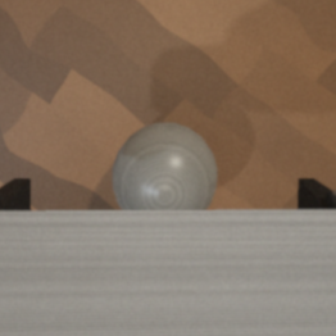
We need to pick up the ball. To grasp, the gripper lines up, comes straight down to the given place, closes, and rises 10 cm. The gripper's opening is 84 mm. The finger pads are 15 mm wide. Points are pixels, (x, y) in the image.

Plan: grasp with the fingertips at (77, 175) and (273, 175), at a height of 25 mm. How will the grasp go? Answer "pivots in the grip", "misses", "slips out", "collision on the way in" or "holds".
holds
